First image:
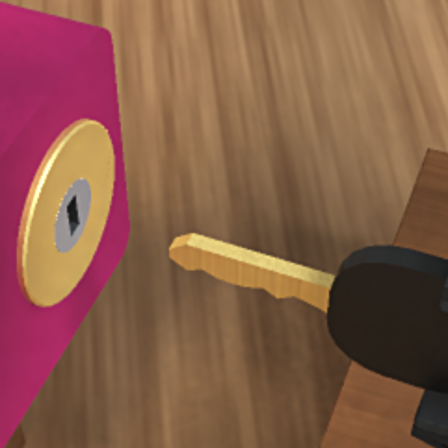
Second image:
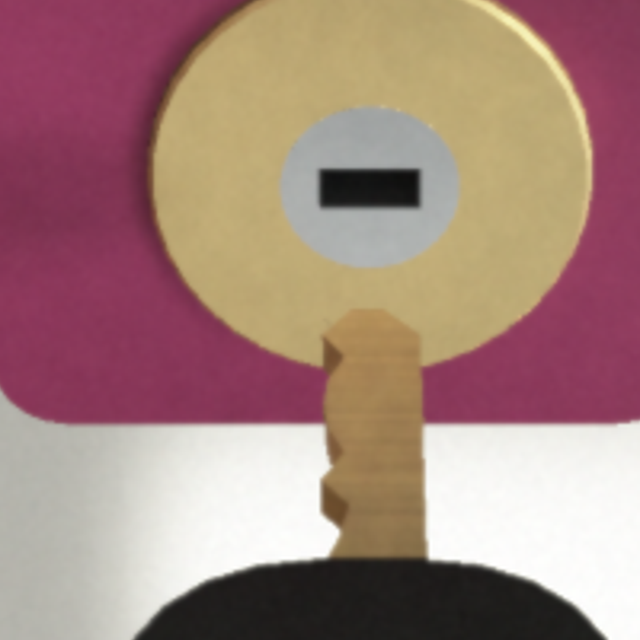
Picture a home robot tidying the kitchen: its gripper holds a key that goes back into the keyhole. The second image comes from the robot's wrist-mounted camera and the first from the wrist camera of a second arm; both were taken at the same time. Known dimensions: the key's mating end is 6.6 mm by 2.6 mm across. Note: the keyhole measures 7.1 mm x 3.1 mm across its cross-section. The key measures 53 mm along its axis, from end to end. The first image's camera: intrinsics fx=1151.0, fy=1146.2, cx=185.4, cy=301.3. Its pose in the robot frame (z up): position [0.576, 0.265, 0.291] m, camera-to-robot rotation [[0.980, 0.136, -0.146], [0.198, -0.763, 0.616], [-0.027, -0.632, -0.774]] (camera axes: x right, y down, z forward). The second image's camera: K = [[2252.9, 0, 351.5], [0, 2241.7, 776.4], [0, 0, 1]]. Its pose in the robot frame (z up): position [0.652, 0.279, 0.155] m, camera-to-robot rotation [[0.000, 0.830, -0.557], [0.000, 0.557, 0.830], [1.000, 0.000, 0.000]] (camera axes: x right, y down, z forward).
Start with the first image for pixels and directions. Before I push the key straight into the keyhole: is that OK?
Yes. It's lined up and straight, so push it straight in.
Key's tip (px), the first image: [172, 247]
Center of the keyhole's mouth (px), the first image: [73, 215]
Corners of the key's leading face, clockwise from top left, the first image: [175, 237], [176, 246], [169, 257], [169, 248]
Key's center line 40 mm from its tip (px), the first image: [419, 323]
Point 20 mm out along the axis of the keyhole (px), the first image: [186, 250]
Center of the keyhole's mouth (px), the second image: [369, 189]
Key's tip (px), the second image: [367, 325]
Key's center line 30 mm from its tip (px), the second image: [370, 624]
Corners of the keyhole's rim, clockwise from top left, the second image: [318, 169], [421, 169], [420, 208], [319, 208]
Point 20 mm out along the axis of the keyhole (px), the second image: [371, 347]
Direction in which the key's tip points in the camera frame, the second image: [0.00, -0.69, 0.72]
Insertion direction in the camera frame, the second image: [0.00, -0.69, 0.72]
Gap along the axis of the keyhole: 17.6 mm
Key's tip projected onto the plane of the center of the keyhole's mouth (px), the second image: [366, 188]
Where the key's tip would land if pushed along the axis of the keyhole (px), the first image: [73, 217]
